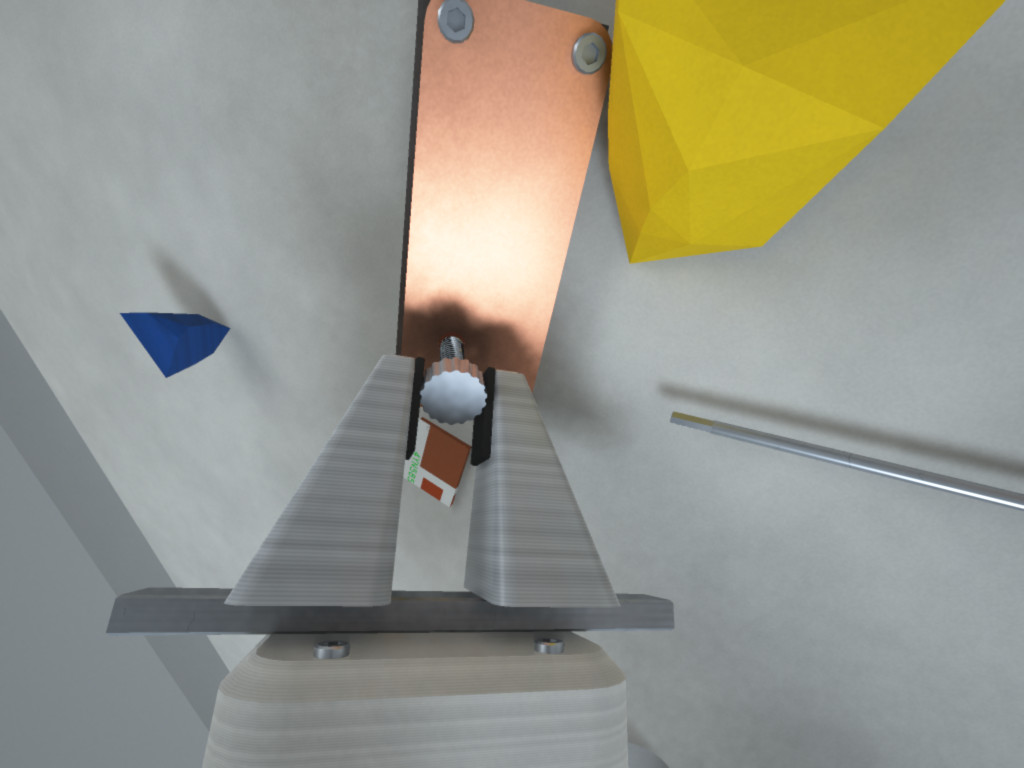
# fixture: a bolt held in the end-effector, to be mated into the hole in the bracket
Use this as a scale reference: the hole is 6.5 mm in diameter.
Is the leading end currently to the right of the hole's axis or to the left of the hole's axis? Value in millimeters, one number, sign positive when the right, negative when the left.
0.0
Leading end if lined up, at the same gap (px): [451, 344]
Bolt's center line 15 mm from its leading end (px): [453, 377]
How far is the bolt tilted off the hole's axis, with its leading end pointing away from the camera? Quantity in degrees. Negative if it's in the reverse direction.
-1
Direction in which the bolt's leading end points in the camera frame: [-0.12, -0.55, 0.82]
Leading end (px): [451, 346]
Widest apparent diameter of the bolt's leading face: 23 px
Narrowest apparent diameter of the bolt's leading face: 20 px
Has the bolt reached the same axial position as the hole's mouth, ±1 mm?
Yes
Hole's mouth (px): [451, 343]
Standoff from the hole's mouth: 0.2 mm
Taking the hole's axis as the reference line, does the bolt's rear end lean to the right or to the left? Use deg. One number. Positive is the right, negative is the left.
-1
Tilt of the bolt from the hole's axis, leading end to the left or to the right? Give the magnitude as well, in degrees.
1° right
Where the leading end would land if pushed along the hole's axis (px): [451, 345]
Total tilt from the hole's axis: 2°
